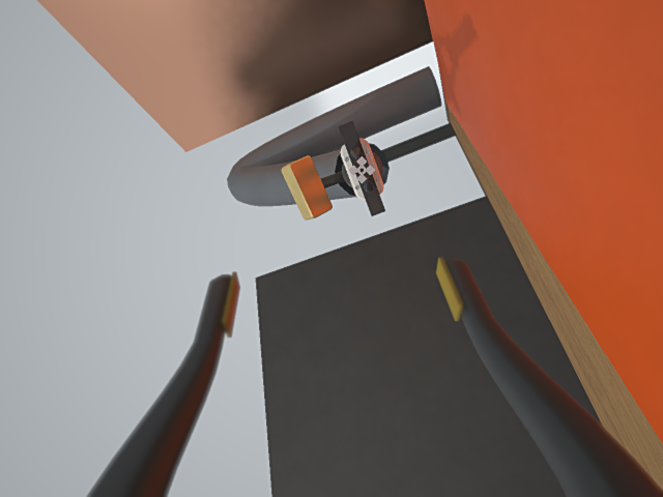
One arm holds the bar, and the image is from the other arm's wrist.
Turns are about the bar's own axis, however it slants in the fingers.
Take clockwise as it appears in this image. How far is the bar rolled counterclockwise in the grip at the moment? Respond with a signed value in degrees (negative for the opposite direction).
24

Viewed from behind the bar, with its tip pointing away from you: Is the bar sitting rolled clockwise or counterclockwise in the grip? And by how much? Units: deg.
24° clockwise
